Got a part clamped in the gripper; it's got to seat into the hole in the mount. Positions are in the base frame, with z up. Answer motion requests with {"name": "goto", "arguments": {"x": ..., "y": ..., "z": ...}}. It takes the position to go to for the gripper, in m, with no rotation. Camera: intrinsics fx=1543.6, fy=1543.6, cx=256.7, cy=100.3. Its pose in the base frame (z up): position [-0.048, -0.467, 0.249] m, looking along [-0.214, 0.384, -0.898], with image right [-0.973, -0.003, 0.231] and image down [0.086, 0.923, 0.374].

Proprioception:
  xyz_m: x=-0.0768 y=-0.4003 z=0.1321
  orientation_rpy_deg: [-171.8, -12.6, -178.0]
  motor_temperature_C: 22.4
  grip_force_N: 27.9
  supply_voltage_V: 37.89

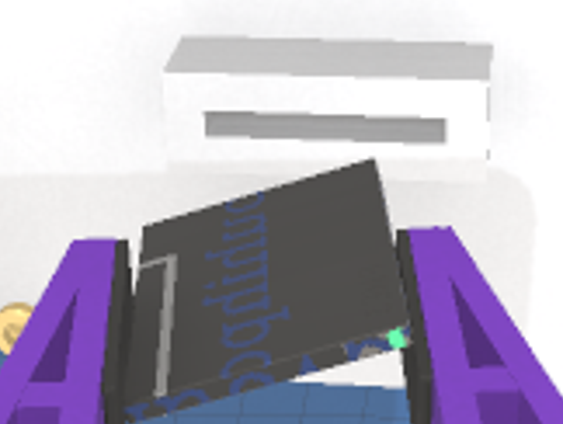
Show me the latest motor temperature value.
22.4 C

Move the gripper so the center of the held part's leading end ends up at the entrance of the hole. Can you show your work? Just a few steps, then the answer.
Now at x=-0.0768 y=-0.4003 z=0.1321
Move by x=-0.0080 y=-0.0047 z=-0.0057
x: -0.0768 - 0.0080 = -0.0848
y: -0.4003 - 0.0047 = -0.4050
z: 0.1321 - 0.0057 = 0.1264
Answer: {"name": "goto", "arguments": {"x": -0.0848, "y": -0.4050, "z": 0.1264}}
